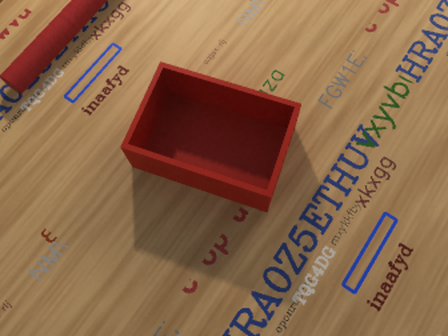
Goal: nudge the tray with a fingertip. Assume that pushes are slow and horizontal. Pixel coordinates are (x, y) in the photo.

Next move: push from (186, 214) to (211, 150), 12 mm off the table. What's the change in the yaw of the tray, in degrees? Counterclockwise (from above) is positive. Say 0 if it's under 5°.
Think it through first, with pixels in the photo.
In the photo, it goes mostly up.
The center of mass is at (213, 139).
The push's line passes through the center of mass.
Pushing up, through the center of mass, slides it with almost no turn.
Answer: 0
